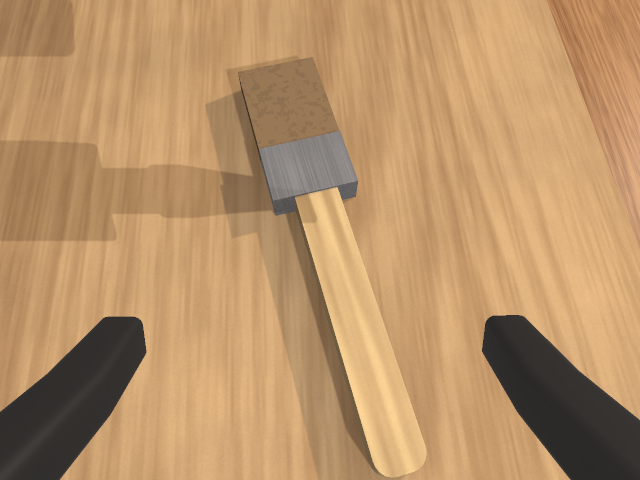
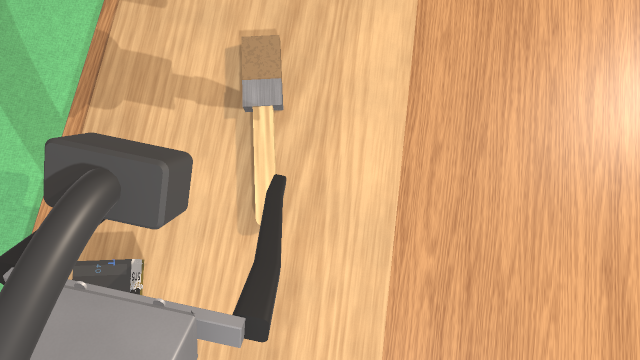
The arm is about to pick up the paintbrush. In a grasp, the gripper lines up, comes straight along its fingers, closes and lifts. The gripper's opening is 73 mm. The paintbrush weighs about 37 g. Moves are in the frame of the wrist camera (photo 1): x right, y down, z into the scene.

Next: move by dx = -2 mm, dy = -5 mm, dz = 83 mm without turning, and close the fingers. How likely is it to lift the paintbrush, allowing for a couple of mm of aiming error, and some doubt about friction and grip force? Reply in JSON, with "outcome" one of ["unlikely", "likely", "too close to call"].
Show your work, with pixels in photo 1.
Open fingertips: (216, 281) and (408, 281)
Their height above the table: 9 mm
Way in: clear.
The fingers overlap it by 9 mm from their tips.
Width at the pads: 19 mm
Once gripped, the pads press on it about 10° from head-on.
Weight: about 37 g
Center of mass: (319, 208)
The pads can hold that.
Answer: {"outcome": "likely"}
